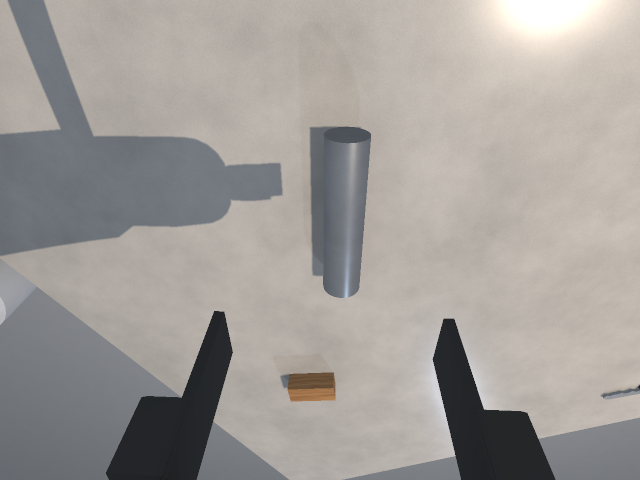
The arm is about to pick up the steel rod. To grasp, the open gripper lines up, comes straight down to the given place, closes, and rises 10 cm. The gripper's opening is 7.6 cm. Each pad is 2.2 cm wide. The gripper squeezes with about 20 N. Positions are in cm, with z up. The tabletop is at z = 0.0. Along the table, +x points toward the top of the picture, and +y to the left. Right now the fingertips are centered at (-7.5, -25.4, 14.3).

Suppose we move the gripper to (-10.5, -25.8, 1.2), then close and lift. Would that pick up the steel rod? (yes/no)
yes

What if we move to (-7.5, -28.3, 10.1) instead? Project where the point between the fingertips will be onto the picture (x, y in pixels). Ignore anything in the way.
(396, 264)

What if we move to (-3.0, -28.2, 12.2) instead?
(416, 199)

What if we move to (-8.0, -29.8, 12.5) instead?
(439, 311)

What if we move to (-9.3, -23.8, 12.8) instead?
(294, 332)

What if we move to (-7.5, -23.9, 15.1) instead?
(288, 350)

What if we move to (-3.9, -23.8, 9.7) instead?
(296, 187)

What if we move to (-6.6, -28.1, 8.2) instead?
(389, 223)
